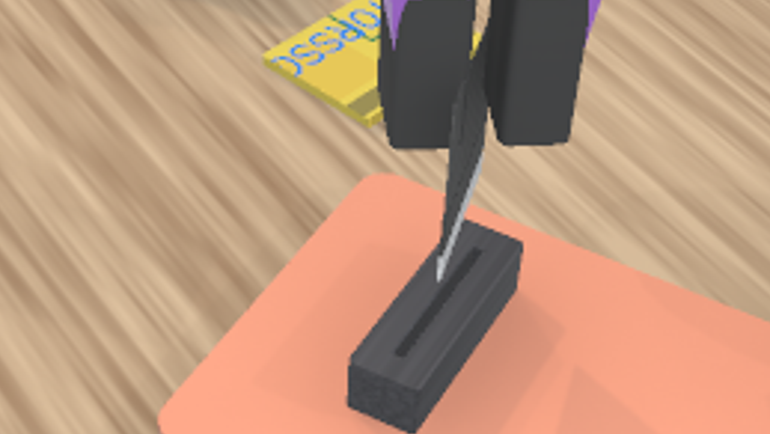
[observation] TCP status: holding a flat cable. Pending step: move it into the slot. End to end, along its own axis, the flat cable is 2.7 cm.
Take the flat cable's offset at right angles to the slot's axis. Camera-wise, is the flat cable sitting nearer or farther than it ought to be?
farther
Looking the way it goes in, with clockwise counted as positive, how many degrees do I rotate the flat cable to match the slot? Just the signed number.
+12.5
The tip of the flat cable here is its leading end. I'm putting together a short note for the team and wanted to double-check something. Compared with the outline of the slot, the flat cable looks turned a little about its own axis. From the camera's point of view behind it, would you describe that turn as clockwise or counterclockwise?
Counterclockwise
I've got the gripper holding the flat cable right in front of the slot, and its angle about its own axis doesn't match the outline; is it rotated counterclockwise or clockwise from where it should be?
It's rotated 12.5° counterclockwise from where it should be.
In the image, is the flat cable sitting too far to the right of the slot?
Yes
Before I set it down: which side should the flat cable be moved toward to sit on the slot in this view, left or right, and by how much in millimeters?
Left, 1 millimeter
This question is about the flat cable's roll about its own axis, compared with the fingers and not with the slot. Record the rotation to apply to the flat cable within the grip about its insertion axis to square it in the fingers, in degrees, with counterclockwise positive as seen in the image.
+22.9°
